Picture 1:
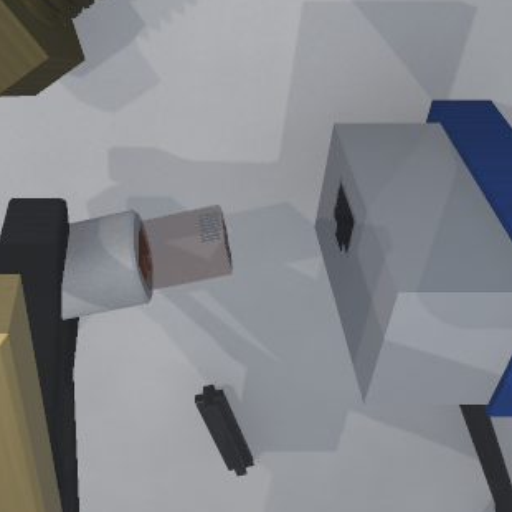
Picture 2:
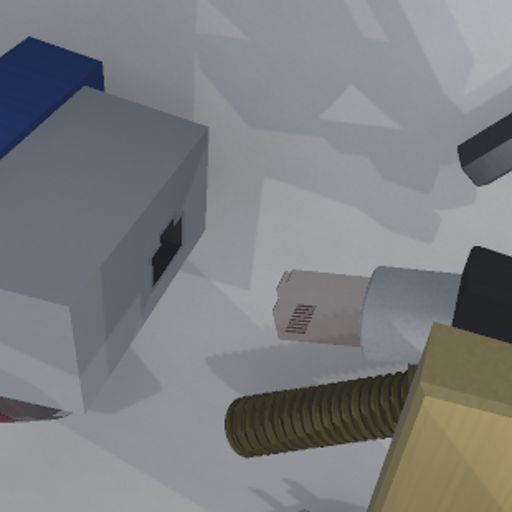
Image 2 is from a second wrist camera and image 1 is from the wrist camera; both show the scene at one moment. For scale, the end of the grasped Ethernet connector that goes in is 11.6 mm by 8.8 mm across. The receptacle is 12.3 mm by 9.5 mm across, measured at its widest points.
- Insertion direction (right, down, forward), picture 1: [1.00, 0.00, 0.00]
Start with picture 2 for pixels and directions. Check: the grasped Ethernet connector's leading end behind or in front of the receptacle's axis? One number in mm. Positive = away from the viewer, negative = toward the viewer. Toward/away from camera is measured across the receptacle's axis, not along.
-4
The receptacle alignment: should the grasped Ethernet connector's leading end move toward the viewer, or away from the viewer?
Away
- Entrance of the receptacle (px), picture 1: (343, 217)
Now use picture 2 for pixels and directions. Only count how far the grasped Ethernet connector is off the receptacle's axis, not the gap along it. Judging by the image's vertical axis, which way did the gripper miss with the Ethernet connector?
Down
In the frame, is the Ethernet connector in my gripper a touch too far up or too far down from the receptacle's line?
down
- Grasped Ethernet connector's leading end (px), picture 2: (285, 303)
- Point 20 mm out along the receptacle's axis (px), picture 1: (232, 217)
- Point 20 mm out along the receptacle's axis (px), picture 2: (285, 284)
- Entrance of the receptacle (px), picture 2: (167, 251)
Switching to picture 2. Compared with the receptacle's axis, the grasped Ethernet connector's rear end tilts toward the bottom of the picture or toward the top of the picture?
Up
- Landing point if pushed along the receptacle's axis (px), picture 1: (349, 238)
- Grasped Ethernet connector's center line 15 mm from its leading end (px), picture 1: (143, 255)
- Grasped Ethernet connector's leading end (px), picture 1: (226, 238)
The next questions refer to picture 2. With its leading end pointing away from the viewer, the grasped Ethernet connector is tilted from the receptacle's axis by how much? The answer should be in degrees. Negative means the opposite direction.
+11
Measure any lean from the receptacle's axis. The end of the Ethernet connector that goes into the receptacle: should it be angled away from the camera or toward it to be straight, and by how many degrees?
Toward the camera, 11°
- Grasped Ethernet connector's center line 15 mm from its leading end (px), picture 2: (370, 312)
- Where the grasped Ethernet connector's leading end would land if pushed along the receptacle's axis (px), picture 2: (154, 267)
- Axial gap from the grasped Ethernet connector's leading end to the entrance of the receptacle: 21 mm
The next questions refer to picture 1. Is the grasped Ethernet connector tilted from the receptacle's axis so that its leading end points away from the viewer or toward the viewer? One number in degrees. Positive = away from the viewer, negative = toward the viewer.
-9
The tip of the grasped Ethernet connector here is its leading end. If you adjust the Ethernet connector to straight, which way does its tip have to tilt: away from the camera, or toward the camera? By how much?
Away from the camera, 9 degrees
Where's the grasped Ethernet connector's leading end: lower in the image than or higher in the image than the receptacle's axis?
Lower
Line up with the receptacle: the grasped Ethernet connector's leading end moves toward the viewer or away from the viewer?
Away
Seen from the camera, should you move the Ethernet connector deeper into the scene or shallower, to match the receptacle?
Deeper
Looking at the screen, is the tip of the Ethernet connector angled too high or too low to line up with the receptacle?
Too high
